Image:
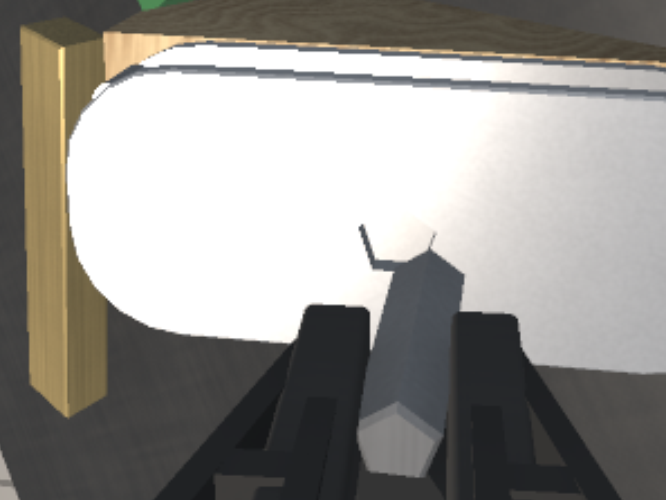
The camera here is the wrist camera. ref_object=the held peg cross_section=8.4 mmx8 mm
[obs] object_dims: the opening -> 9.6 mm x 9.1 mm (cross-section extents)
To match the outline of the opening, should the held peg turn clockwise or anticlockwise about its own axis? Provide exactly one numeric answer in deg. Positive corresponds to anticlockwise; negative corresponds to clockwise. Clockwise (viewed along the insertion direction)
0
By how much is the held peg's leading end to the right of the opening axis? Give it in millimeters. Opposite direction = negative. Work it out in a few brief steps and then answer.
Tip at x=429, y=278, opening at x=396, y=241
Gap along the axis ≈ 1.5 mm
Pushed straight in, it lands at x=430, y=272
Its miss has a component of 39.5 px to the right
Scale that way ≈ 8.26 px/mm
Offset = 39.5 / 8.26 = 4.8 mm
Answer: 4.8
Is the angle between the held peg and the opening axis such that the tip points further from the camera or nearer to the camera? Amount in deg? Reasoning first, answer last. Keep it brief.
If it were straight, the held peg would be seen about 31° from end-on
It's seen about 34° from end-on
Its back end leans 34 - 31 = 3° further from the camera, so its tip points nearer to the camera
Answer: nearer, 3°
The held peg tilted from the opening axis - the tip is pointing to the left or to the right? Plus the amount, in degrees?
right, 1°
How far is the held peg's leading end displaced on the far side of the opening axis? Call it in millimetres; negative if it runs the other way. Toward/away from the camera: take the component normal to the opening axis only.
3.0
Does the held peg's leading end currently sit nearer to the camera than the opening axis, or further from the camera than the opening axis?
further
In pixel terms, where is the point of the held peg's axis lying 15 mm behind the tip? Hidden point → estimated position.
x=412, y=362
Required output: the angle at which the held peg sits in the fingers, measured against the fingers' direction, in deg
5°
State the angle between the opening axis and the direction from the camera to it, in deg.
29°
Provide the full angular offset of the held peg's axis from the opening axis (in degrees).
3°
